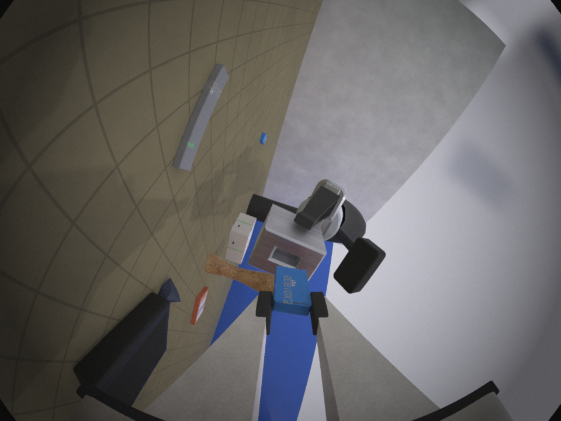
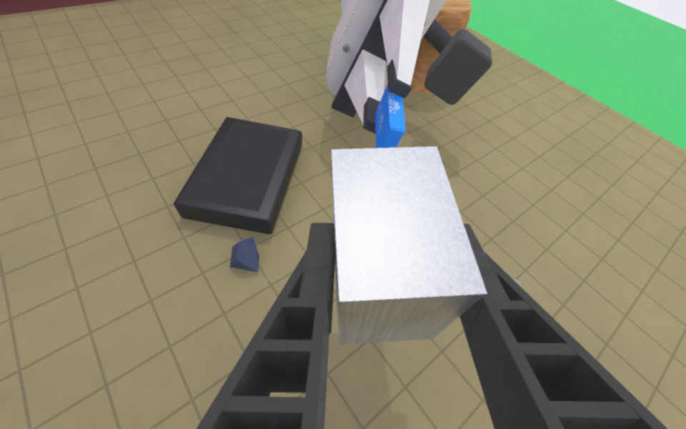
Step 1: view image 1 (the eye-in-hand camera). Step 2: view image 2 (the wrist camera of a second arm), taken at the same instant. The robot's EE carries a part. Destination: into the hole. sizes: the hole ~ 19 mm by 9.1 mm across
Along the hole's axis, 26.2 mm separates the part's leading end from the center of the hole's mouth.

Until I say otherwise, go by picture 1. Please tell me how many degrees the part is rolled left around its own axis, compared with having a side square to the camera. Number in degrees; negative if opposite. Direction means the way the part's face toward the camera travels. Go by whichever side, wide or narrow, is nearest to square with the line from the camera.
-14
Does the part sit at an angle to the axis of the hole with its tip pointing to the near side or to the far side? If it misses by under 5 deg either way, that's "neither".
Far side
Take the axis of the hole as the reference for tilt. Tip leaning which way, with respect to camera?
Away from the camera.
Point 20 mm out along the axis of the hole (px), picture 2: (372, 155)
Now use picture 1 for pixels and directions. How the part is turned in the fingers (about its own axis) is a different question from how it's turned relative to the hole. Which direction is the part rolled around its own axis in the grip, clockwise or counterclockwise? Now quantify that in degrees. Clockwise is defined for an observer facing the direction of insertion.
Clockwise, 10 deg
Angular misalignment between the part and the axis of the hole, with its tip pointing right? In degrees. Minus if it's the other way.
-2
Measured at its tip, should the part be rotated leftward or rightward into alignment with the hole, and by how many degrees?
Rightward, 2°
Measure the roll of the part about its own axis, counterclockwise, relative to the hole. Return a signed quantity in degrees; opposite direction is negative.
14
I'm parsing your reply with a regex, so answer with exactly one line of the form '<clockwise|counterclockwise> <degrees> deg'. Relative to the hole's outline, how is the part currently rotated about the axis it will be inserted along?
counterclockwise 14 deg
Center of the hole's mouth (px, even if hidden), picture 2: (378, 191)
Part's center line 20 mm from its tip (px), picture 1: (291, 292)
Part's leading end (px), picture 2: (390, 144)
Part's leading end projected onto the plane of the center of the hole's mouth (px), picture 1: (291, 249)
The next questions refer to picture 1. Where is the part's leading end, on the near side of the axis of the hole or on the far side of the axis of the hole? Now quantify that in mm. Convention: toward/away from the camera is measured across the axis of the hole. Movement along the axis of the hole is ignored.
Near side, 7.9 mm
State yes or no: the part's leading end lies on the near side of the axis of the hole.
Yes
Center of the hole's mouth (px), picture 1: (286, 259)
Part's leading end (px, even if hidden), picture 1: (290, 272)
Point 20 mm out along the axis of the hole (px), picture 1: (284, 276)
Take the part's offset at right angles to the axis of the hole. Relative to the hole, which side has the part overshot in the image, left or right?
Right
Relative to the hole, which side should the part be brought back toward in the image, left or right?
Left
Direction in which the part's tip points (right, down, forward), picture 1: [0.02, -0.23, 0.97]
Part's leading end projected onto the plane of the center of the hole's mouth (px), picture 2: (400, 190)
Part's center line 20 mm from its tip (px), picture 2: (388, 115)
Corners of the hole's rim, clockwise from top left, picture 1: (276, 248), (301, 259), (295, 268), (271, 258)
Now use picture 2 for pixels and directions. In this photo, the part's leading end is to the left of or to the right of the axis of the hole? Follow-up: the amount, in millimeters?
Right, 8.3 mm
